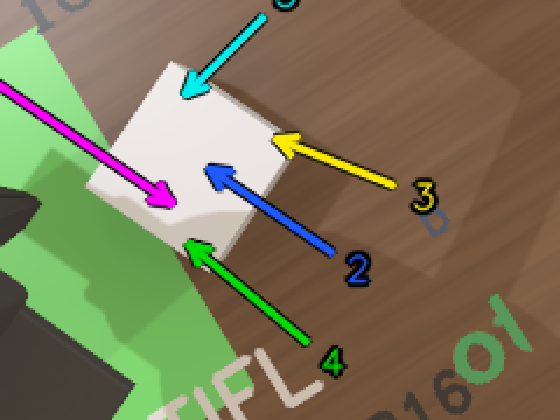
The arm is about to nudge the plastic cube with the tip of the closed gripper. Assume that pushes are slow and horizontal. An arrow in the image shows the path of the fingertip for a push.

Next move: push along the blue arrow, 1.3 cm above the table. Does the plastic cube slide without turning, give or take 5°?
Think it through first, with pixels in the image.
The push goes from (331, 252) to (209, 169).
In the image, it goes mostly left.
The center of mass is at (199, 164).
The push's line passes through the center of mass.
Pushing left, through the center of mass, slides it with almost no turn.
Answer: Yes
